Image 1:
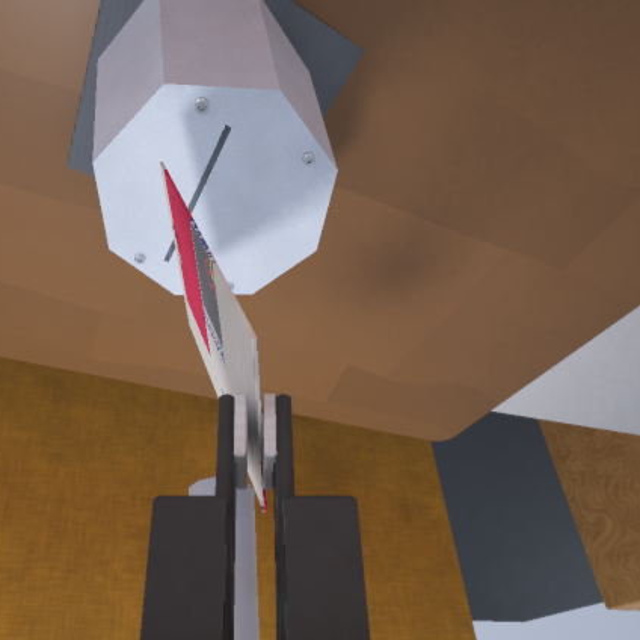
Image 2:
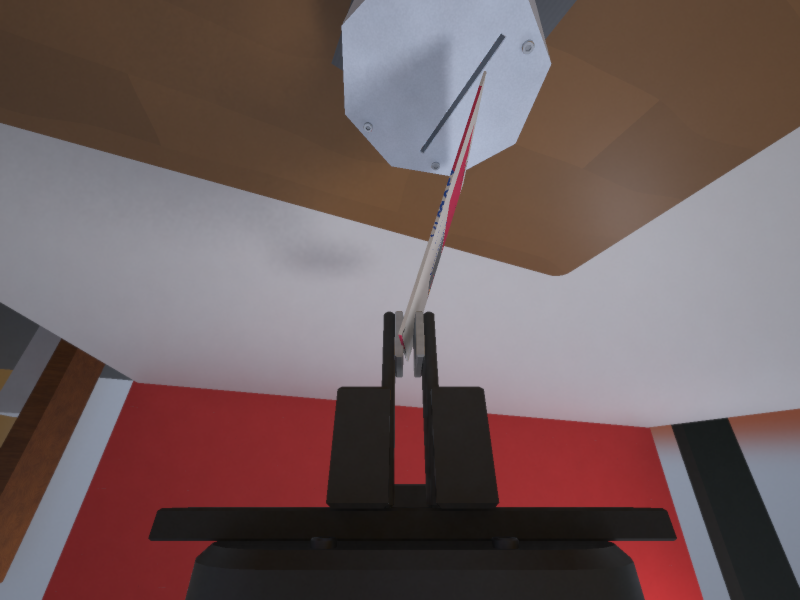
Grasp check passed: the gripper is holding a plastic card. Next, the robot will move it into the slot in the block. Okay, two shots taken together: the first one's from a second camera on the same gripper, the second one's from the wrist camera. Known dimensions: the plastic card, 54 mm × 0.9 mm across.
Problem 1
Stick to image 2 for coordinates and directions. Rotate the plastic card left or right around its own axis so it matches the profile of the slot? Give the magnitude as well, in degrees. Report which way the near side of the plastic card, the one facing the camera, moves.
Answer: right, 29°
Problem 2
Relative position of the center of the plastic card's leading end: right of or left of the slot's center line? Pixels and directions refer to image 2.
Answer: right
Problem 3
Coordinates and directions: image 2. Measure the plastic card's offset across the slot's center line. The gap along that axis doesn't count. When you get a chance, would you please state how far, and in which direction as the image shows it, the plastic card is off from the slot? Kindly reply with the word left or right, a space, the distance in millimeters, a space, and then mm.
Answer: right 6.5 mm
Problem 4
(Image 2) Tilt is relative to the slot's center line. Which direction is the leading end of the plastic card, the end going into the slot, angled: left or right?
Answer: right
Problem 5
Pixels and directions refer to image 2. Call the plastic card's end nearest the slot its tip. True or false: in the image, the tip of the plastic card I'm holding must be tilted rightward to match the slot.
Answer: False
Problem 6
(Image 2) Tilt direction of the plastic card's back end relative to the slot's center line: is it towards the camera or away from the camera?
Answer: away
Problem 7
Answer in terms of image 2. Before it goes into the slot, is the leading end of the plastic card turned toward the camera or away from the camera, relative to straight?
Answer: toward
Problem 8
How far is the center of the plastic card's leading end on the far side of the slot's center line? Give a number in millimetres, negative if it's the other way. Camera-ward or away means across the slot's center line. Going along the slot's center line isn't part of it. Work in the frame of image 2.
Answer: +1.0
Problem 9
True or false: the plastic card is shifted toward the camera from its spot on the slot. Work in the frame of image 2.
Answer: False
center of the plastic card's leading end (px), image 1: (177,253)
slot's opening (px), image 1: (193,202)
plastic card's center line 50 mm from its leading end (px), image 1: (217,344)
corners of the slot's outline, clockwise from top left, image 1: (225,126), (231,129), (169,261), (164,260)
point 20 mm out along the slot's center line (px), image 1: (197,243)
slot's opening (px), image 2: (456,103)
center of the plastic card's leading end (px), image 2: (471,138)
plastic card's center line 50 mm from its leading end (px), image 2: (435,251)
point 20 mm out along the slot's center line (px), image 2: (454,130)
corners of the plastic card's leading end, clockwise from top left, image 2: (483,74), (486,75), (463,181), (461,180)
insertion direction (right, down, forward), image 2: [0.11, -0.85, 0.51]
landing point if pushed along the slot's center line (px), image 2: (471,104)
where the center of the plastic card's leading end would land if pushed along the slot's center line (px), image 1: (174,203)
